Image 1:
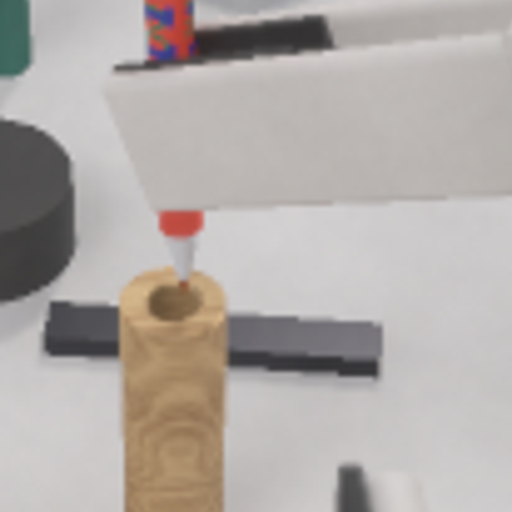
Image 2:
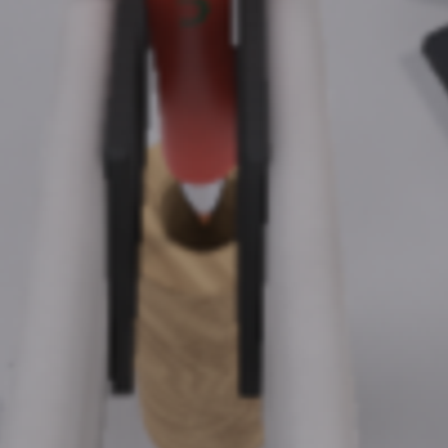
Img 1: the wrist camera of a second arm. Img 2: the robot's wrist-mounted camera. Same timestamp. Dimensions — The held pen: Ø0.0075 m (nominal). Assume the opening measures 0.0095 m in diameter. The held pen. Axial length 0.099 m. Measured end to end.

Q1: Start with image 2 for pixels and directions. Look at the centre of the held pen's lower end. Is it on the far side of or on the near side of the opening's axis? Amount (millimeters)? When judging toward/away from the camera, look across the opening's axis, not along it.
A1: Near side, 2.3 mm

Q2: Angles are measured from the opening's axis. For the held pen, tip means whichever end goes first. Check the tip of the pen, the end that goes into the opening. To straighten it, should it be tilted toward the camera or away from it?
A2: Away from it

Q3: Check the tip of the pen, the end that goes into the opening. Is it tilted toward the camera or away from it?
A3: Toward the camera

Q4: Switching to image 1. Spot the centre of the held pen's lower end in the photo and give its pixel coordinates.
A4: (184, 292)

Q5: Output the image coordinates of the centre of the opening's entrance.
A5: (172, 300)

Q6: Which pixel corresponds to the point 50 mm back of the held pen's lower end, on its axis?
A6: (170, 44)

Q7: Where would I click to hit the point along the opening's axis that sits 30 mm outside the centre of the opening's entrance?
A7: (171, 160)

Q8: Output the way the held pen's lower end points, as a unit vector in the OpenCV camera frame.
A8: [0.07, 0.73, 0.68]

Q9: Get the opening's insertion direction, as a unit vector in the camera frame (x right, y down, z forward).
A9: [0.03, 0.72, 0.69]

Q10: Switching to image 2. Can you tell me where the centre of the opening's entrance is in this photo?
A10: (203, 207)

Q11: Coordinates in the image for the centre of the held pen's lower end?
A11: (204, 218)

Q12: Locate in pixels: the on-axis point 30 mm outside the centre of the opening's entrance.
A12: (200, 74)

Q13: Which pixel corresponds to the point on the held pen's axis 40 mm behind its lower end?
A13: (191, 14)

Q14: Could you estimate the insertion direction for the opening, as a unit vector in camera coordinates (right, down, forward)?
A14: [0.00, 0.59, 0.81]

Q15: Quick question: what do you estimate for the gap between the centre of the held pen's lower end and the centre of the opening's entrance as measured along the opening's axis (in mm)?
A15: 2.8 mm

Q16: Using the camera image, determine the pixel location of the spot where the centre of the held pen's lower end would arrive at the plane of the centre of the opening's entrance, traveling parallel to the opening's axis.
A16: (205, 228)

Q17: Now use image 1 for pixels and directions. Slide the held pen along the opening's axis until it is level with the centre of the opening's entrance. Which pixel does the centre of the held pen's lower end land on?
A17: (184, 304)

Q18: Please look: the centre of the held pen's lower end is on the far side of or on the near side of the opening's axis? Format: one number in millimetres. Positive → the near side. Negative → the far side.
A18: 1.1

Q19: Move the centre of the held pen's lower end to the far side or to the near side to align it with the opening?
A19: Far side
